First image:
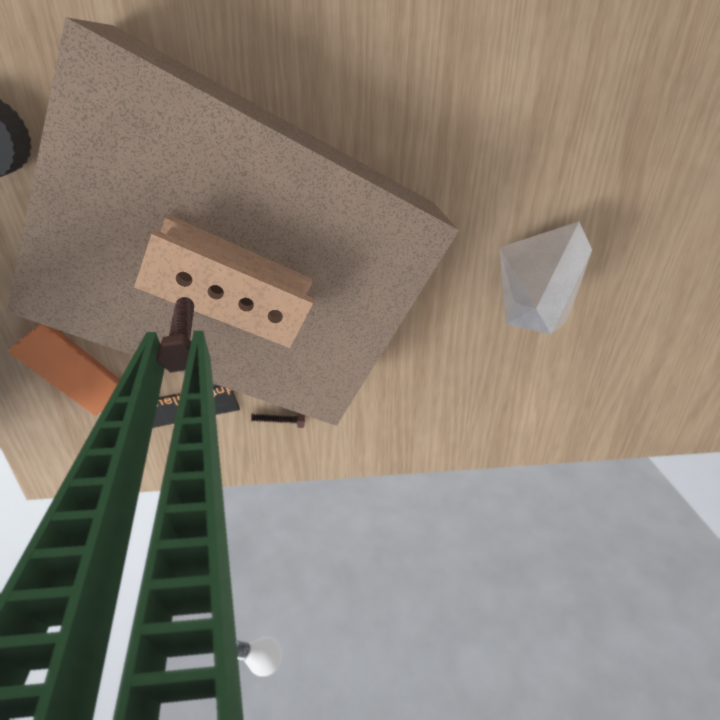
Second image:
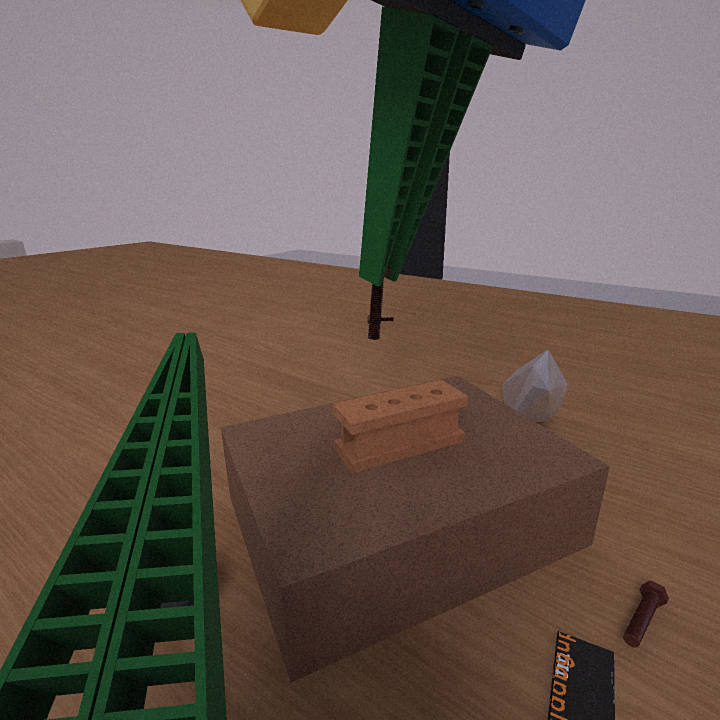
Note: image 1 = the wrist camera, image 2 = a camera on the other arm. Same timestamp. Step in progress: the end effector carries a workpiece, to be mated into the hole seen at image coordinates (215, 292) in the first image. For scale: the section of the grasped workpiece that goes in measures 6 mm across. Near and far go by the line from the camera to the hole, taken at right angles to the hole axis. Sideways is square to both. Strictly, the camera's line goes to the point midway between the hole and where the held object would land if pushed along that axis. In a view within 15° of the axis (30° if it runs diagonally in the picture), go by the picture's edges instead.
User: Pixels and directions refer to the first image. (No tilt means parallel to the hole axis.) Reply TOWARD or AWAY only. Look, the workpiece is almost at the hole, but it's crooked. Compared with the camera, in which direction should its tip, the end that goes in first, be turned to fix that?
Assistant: TOWARD

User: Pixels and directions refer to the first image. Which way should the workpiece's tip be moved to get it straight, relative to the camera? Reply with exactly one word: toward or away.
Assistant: toward

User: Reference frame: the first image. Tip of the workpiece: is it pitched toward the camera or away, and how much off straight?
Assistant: Away, 4°

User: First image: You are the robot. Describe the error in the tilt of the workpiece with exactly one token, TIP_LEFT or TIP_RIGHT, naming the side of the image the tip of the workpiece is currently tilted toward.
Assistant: TIP_LEFT

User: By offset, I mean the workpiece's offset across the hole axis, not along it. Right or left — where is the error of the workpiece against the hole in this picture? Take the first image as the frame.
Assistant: Left

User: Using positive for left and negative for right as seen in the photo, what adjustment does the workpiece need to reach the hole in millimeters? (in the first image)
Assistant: -8.0 mm

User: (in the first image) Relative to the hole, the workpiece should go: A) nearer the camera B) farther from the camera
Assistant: B
